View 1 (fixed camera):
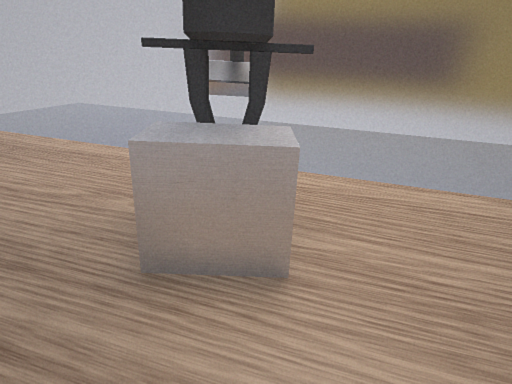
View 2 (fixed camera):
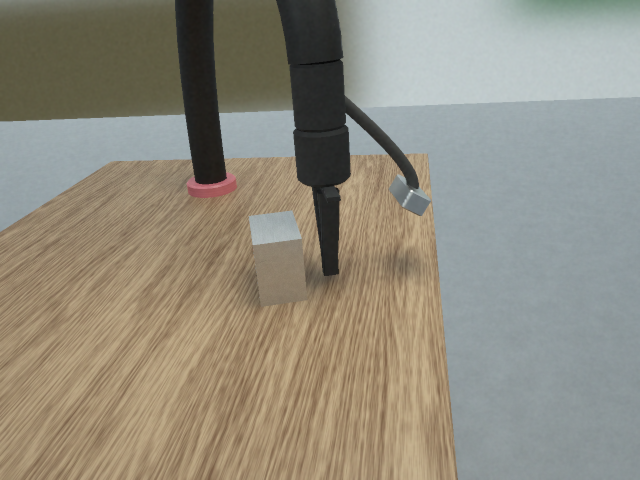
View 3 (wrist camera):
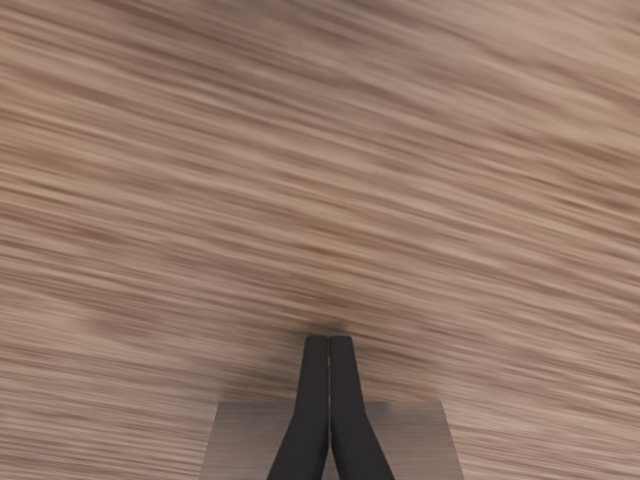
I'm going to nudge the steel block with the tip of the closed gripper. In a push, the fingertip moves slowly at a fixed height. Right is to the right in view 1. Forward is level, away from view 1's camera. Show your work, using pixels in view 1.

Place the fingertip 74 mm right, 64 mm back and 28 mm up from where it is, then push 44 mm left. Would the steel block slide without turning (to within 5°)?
Center of mass: (219, 195)
Path: (336, 205) to (267, 202)
The line of the push goes through the center of mass.
That leaves almost no lever to turn it.
Answer: Yes
